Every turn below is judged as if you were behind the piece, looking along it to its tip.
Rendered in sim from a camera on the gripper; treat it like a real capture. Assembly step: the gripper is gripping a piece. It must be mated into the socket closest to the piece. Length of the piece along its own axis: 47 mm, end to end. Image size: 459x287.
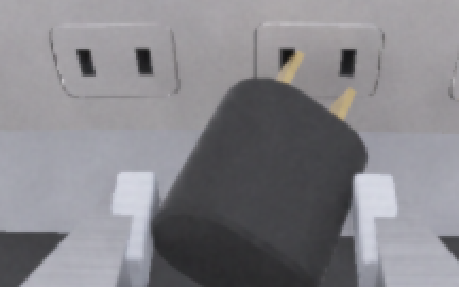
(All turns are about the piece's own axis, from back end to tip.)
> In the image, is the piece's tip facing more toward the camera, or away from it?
away

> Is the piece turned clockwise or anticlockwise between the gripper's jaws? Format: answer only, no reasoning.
clockwise

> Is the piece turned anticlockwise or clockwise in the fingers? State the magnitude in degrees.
clockwise, 30 deg
